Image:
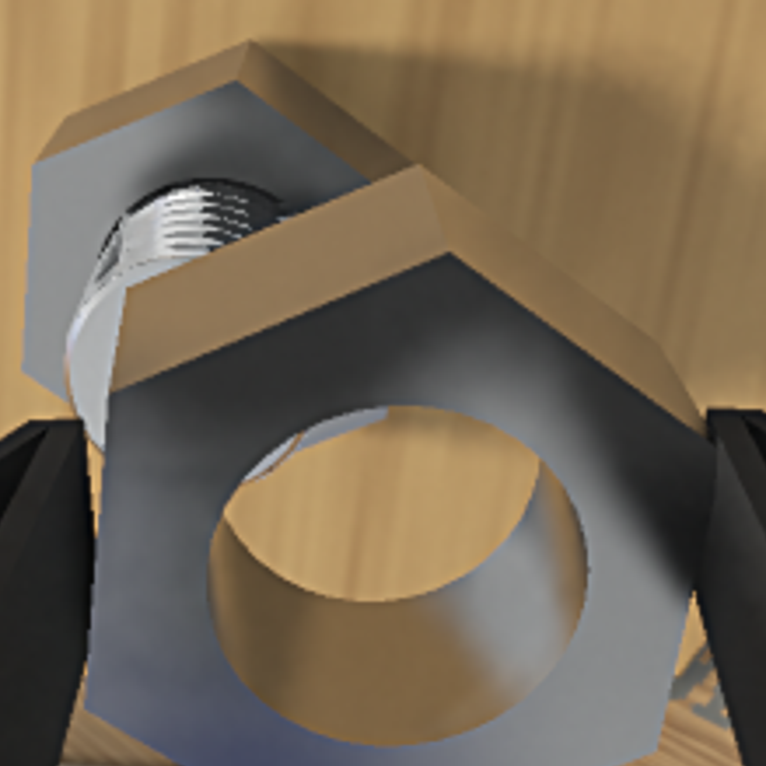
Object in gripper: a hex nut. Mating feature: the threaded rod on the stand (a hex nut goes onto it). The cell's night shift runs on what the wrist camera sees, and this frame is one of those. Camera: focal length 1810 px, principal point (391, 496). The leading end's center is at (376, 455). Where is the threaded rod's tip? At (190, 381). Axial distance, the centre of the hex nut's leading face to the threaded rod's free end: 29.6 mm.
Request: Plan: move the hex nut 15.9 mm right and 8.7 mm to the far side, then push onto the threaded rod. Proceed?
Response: Not yet. That move goes the wrong way. Tilt the hex nut's back end 4° left, pivoting on its leading end. Move the hex nut 15.9 mm left and 8.7 mm to the far side. Then push it straight on.
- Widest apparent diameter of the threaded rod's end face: 242 px
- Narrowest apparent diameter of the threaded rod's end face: 221 px
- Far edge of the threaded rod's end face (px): (176, 488)
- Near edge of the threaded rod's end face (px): (205, 268)
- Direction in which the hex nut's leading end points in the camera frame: [-0.08, -0.42, 0.90]
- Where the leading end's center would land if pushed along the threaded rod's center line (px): (379, 320)
